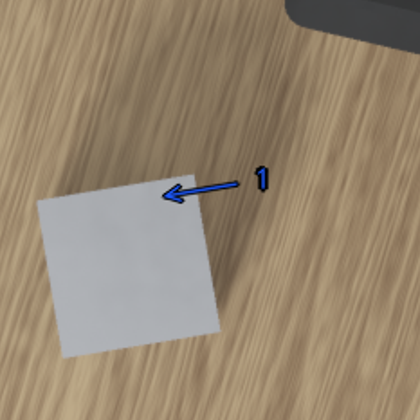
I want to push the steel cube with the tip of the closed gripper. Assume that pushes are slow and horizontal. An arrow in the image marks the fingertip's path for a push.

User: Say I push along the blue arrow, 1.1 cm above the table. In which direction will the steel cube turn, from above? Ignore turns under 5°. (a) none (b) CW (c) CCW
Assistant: c
